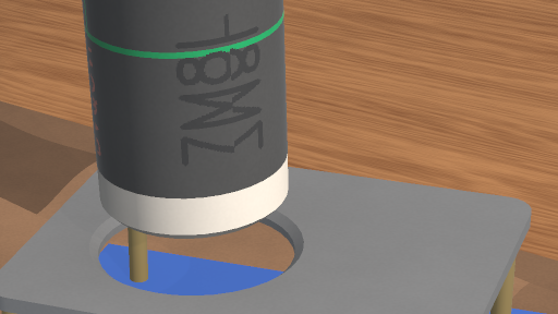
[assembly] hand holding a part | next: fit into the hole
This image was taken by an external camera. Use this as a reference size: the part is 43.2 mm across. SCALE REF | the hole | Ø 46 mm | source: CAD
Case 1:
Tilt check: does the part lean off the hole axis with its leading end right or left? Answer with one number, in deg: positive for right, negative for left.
2
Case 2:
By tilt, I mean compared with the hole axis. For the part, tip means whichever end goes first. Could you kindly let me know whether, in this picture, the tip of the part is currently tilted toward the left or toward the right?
The tip is tilted toward the right.
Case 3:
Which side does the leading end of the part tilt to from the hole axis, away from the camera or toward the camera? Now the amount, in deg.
Away, 1 deg
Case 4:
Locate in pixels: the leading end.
(194, 197)
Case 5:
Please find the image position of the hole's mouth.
(196, 242)
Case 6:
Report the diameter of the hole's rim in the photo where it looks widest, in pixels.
197 px
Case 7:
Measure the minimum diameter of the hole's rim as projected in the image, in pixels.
92 px
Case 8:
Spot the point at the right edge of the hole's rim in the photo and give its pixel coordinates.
(294, 240)
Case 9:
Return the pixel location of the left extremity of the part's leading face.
(109, 202)
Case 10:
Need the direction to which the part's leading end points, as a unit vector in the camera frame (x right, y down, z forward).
[0.08, 0.85, 0.51]
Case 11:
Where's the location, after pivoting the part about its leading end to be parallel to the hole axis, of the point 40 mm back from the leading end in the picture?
(190, 33)
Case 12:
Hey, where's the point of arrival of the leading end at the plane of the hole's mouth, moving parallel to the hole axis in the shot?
(195, 242)
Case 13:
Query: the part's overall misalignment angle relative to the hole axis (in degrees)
2 deg
